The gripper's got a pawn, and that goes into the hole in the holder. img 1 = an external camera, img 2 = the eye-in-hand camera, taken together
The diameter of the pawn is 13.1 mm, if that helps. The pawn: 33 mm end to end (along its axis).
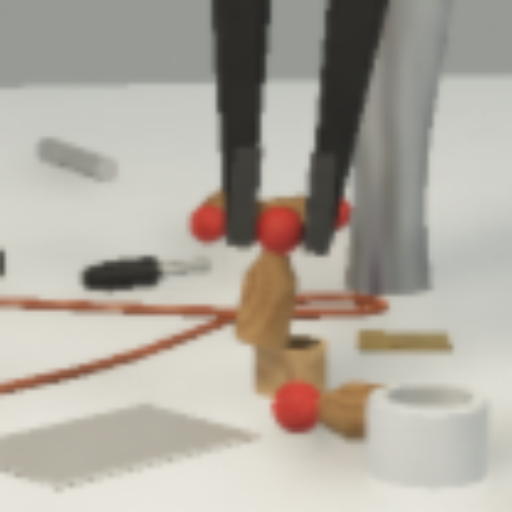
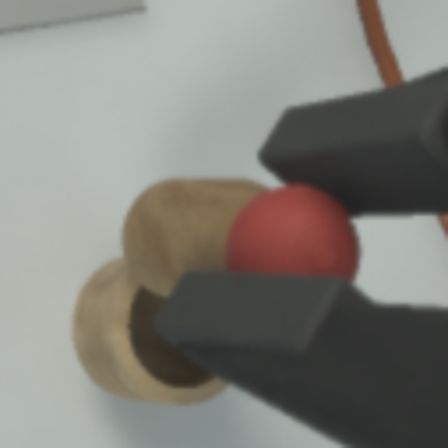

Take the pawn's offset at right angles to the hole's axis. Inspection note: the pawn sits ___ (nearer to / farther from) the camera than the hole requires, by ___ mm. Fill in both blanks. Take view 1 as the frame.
Nearer to, 6 mm

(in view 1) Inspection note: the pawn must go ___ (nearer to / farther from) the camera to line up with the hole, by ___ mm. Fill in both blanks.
Farther from, 6 mm

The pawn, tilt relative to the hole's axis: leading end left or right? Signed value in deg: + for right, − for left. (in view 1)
-9

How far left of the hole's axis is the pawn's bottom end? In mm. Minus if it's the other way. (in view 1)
7

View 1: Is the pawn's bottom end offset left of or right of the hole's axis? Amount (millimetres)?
Left, 7 mm

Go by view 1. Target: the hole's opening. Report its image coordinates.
(291, 342)

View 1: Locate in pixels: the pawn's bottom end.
(260, 341)

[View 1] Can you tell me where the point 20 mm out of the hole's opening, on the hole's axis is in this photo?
(292, 260)

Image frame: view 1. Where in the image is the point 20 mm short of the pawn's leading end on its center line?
(274, 260)

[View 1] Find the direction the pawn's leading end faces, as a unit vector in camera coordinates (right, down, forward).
[-0.17, 0.98, 0.14]

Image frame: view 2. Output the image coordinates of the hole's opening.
(185, 325)

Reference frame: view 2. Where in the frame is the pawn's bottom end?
(176, 237)

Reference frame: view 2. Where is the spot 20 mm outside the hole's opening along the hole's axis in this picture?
(282, 322)

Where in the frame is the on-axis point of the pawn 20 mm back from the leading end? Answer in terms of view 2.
(256, 248)

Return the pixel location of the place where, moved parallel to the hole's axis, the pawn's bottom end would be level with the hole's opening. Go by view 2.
(170, 238)

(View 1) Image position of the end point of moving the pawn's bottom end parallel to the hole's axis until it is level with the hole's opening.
(260, 348)
